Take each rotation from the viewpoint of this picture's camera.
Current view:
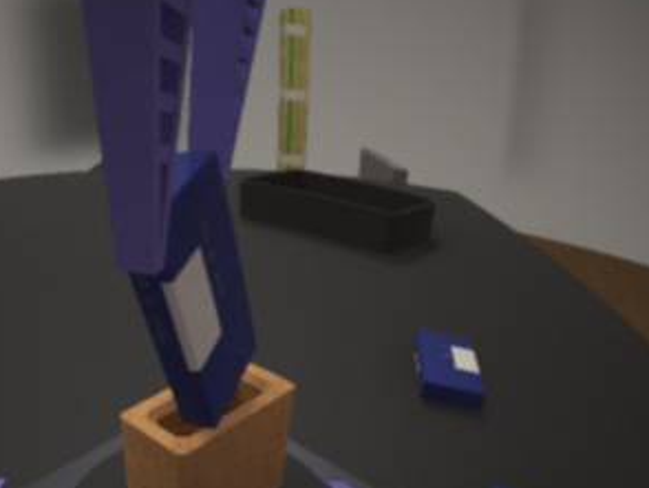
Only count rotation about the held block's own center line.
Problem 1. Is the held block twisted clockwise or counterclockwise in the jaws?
Clockwise
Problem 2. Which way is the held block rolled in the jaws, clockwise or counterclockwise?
Clockwise
